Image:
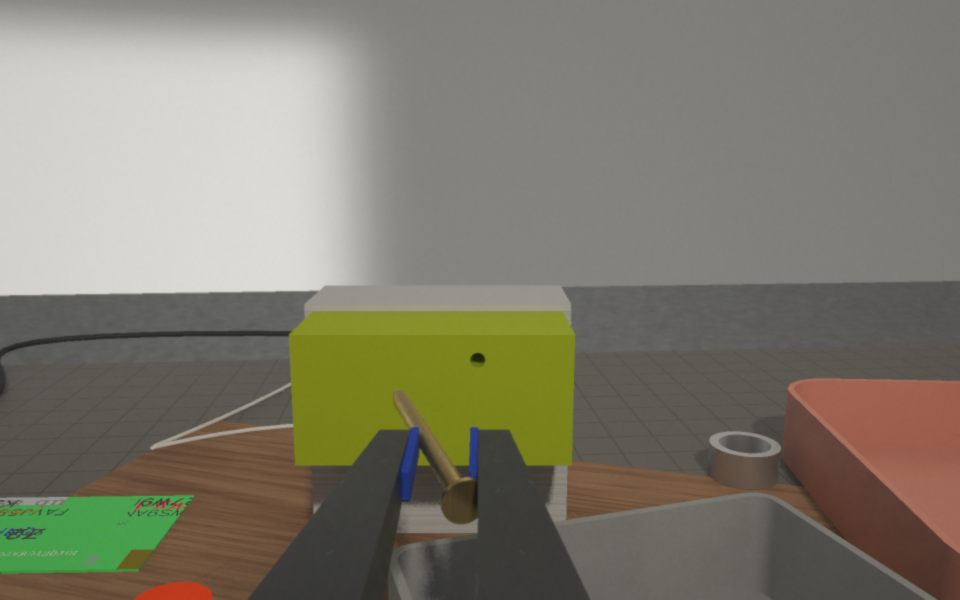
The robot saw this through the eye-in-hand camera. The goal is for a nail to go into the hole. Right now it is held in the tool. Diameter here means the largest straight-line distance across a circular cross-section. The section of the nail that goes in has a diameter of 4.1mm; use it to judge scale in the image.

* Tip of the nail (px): (394, 390)
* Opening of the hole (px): (477, 360)
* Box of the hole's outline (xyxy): [470, 352, 485, 367]
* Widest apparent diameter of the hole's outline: 15 px
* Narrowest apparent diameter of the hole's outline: 15 px
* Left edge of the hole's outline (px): (470, 358)
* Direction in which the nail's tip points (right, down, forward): [-0.33, -0.27, 0.90]
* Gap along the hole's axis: 40.5 mm
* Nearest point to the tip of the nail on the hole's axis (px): (477, 404)
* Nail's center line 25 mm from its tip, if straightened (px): (382, 426)
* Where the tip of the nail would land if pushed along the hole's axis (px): (409, 347)

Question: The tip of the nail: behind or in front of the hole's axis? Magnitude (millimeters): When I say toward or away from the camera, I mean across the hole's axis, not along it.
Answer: 0.1 mm in front

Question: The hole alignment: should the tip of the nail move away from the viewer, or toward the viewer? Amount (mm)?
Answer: 0.1 mm away

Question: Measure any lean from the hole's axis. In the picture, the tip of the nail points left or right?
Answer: left

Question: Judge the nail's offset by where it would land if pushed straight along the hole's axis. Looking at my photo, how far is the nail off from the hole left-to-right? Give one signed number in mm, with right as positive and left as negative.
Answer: -20.6 mm

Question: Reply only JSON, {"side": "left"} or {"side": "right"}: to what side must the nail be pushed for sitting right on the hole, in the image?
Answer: {"side": "right"}

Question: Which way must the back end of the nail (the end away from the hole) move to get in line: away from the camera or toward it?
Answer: Toward it
